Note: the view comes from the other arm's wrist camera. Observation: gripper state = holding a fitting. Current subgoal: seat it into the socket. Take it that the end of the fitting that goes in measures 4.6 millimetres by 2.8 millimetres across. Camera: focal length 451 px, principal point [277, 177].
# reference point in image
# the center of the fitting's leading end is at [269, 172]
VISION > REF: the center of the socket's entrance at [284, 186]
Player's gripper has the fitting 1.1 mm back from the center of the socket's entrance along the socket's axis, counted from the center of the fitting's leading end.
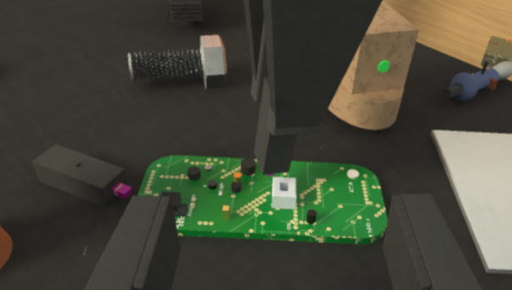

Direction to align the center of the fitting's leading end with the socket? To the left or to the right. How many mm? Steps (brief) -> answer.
Bottom at [269, 172], socket at [284, 186]
Gap along the axis ≈ 1.1 mm
Pushed straight in, it lands at [269, 174]
Its miss has a component of 16.2 px to the left
Scale that way ≈ 2.45 px/mm
Offset = 16.2 / 2.45 = 6.6 mm
Final answer: 6.6 mm right

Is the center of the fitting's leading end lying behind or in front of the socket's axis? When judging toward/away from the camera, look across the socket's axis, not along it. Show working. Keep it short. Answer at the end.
Bottom at [269, 172], socket at [284, 186]
Gap along the axis ≈ 1.1 mm
Pushed straight in, it lands at [269, 174]
Its miss has a component of 10.4 px away from the viewer
Scale that way ≈ 1.63 px/mm
Offset = 10.4 / 1.63 = 6.4 mm
Final answer: Behind

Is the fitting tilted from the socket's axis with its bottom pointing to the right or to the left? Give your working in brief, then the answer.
Bottom at [269, 172]
10 mm back along its center line: [272, 154]
If it were straight, that would be at [270, 153]
The difference has a component of 2.3 px to the right
At about 2.52 px/mm, that's 2.3 / 2.52 = 0.9 mm
Its upper end leans asin(0.9 / 10) = 5° that way, so its bottom points to the left
Final answer: Left

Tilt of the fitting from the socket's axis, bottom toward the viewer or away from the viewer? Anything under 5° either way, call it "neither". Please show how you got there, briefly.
Bottom at [269, 172]
10 mm back along its center line: [272, 154]
If it were straight, that would be at [270, 153]
The difference has a component of 1.0 px toward the viewer
At about 1.57 px/mm, that's 1.0 / 1.57 = 0.6 mm
Its upper end leans asin(0.6 / 10) = 3° that way, so its bottom points away from the viewer
Final answer: neither
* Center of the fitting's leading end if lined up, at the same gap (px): [284, 184]
